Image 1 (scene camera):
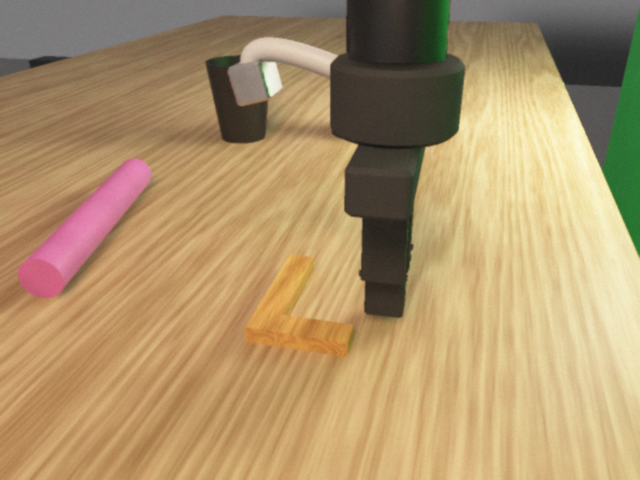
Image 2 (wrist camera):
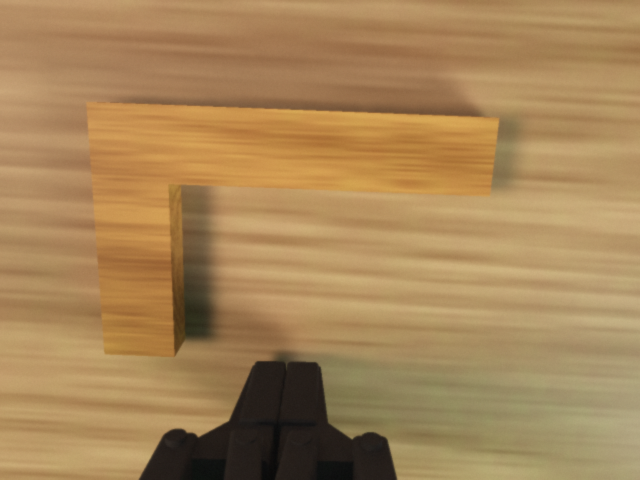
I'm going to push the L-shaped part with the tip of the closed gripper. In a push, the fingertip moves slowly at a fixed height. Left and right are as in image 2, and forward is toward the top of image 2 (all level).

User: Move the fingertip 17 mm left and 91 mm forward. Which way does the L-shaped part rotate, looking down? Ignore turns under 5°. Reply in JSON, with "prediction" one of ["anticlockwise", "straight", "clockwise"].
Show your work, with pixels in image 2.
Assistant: The push goes from (286, 401) to (211, 74).
In image 2, it goes mostly up.
The center of mass is at (242, 188).
The push's line passes through the center of mass.
Pushing up, through the center of mass, slides it with almost no turn.
Answer: {"prediction": "straight"}
